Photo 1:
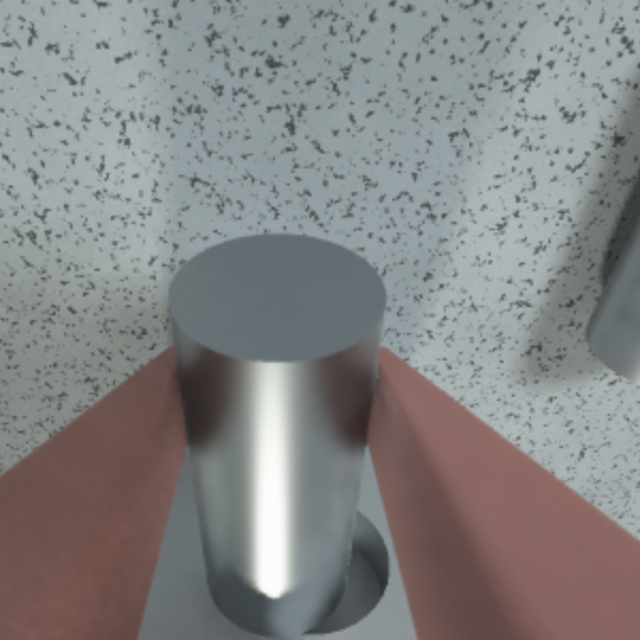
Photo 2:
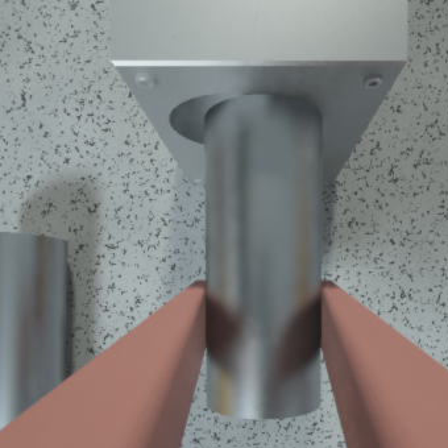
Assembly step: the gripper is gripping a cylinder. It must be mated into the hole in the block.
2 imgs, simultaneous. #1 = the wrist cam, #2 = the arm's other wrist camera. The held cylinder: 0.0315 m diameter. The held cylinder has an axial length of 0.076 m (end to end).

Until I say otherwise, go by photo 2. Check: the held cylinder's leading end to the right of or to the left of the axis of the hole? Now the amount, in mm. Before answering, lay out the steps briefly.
Tip at (263, 122), hole at (236, 125)
Gap along the axis ≈ 0.4 mm
Pushed straight in, it lands at (263, 120)
Its miss has a component of 27.6 px to the right
Scale that way ≈ 3.69 px/mm
Offset = 27.6 / 3.69 = 7.5 mm
Answer: 7.5 mm right

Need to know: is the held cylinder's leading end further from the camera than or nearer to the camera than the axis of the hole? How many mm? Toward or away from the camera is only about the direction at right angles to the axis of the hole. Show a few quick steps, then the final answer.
Photo 2: tip at (263, 122), hole at (236, 125)
Photo 1: tip at (277, 570), hole at (310, 559)
Let g be the gap along the axis, d the offset away from photo 2's camera, and s the offset to the right in photo 2
s ≈ 7.5 mm
In photo 2 it looks -1.0 mm out along the axis: 0.93 g + 0.38 d - 0.01 s = -1.0
In photo 1 it looks -3.0 mm out along the axis: 0.52 g + 0.85 d - 0.05 s = -3.0
Solving: g = 0.4 mm, d = -3.3 mm
Answer: 3.3 mm nearer

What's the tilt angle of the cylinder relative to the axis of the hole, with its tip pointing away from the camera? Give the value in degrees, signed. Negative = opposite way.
-1
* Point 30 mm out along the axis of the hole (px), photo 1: (315, 478)
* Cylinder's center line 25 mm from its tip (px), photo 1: (277, 503)
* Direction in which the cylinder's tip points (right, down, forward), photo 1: [0.00, 0.71, 0.71]
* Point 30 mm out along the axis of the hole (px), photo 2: (236, 235)
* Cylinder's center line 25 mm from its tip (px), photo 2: (263, 216)
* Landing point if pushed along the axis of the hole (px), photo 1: (277, 571)
